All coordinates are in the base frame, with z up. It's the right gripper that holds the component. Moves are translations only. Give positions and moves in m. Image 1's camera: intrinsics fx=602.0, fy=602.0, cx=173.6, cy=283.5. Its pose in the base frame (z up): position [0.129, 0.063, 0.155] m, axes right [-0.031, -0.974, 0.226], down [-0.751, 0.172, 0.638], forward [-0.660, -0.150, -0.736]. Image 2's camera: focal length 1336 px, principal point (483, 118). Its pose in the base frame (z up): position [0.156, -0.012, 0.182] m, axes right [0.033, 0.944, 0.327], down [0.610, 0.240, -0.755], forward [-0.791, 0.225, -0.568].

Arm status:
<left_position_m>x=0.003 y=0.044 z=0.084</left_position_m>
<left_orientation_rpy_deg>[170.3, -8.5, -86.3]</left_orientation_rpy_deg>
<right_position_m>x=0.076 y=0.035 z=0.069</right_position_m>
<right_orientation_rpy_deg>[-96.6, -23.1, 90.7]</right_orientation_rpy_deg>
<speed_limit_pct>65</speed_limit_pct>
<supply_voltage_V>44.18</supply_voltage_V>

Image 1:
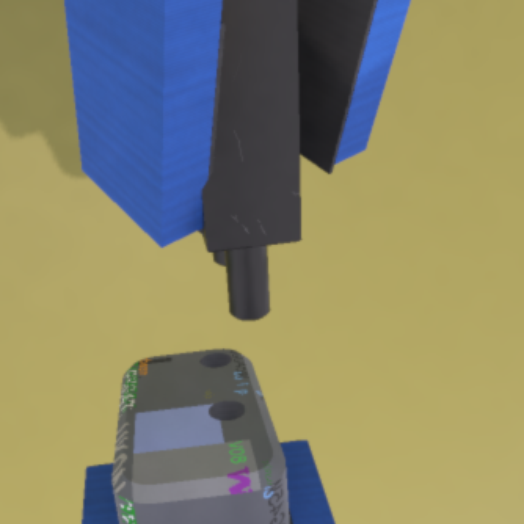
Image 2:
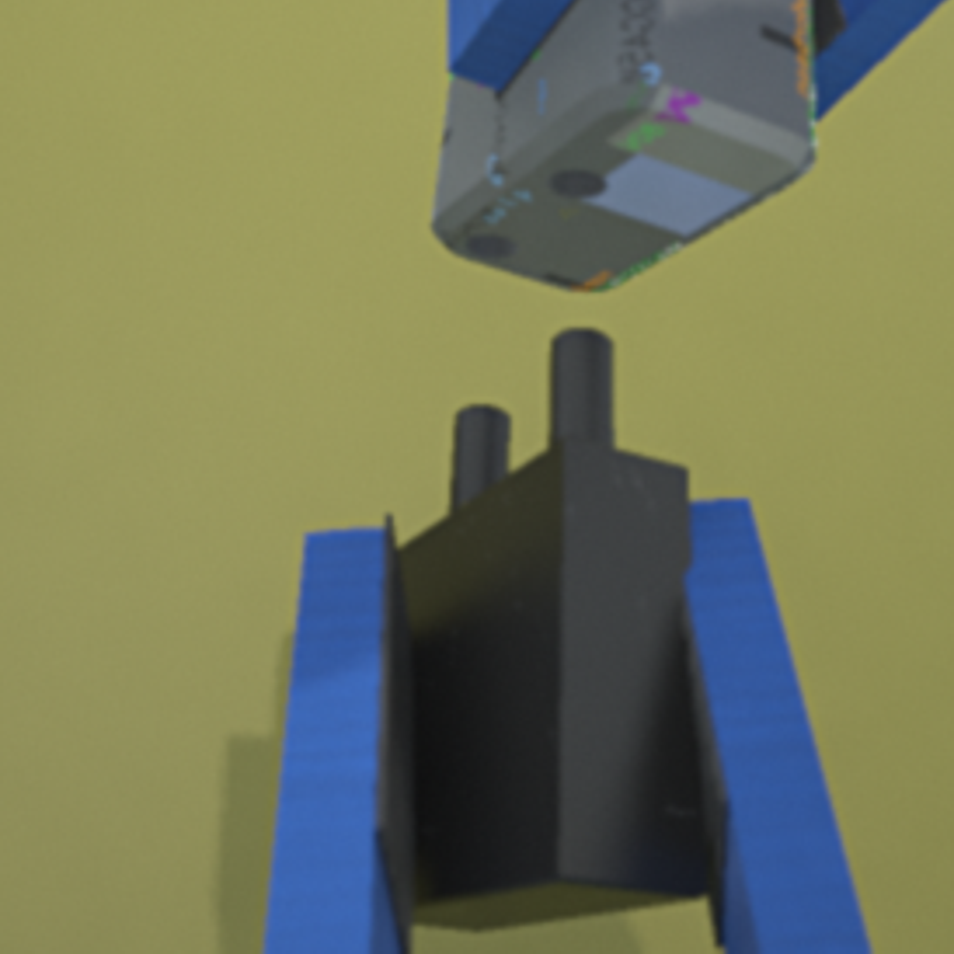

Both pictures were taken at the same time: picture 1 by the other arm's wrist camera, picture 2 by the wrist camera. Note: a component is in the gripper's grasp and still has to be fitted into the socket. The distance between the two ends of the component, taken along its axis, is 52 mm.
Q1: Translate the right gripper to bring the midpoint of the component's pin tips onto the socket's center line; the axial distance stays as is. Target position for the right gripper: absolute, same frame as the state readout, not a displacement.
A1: x=0.071 y=0.038 z=0.058
